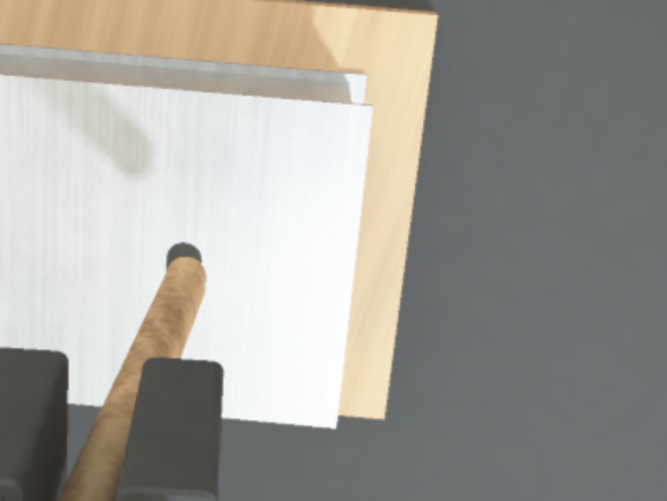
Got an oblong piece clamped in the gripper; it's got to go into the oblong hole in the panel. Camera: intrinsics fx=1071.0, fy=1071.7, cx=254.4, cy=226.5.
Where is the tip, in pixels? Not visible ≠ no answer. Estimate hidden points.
(186, 281)

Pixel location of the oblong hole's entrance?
(183, 264)

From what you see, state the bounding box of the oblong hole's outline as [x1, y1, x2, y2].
[165, 242, 201, 286]

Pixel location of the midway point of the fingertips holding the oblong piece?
(103, 443)

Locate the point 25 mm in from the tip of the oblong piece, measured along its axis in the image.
(158, 346)

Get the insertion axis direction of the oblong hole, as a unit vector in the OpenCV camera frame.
[0.05, -0.35, 0.94]

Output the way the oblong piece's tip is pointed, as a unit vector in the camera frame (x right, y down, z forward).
[0.12, -0.37, 0.92]

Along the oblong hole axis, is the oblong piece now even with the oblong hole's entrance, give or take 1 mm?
no

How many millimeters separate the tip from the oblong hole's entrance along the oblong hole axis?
25.8 mm

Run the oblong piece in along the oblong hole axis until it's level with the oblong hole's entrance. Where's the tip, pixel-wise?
(200, 231)

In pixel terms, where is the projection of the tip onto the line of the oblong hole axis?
(167, 318)

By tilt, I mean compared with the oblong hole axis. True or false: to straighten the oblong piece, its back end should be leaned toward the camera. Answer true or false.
true

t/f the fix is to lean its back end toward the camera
true

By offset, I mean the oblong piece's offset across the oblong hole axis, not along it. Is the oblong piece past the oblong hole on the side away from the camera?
No

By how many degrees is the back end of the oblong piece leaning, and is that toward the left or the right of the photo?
3°, toward the left.

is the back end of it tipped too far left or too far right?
left

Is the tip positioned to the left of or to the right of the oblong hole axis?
right

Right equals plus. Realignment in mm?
-1.4 mm

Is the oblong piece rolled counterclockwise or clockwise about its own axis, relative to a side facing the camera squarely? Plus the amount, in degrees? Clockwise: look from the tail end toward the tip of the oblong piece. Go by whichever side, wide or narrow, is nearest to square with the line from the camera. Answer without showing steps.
18° counterclockwise

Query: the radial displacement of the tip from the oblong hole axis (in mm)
8.3

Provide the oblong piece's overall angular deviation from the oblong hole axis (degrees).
4
